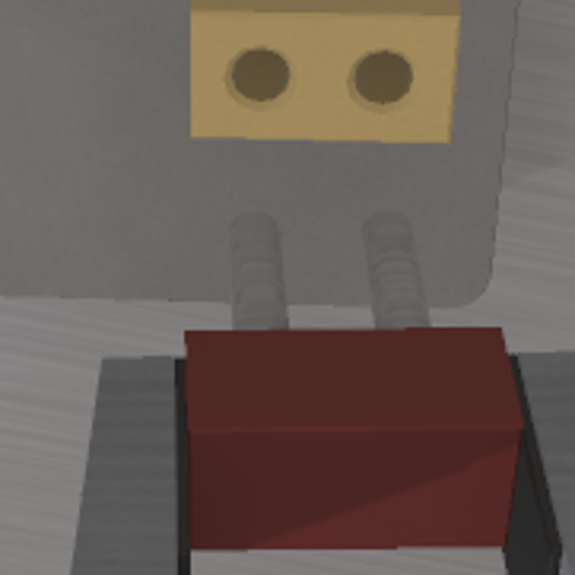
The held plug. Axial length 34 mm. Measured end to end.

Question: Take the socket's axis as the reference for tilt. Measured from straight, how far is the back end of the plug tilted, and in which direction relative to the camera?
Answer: 5°, away from the camera

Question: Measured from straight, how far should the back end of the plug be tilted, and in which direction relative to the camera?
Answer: 5°, toward the camera

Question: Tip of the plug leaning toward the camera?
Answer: Yes

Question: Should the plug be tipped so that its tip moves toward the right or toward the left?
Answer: Its tip should move toward the right.

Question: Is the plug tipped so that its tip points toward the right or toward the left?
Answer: Its tip points toward the left.

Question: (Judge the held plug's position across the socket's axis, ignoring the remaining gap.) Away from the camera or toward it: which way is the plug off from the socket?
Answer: away

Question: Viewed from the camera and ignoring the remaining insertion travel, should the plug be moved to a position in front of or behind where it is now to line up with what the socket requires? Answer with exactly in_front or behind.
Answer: in_front

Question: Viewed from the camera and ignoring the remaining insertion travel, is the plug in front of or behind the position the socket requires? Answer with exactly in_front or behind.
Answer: behind
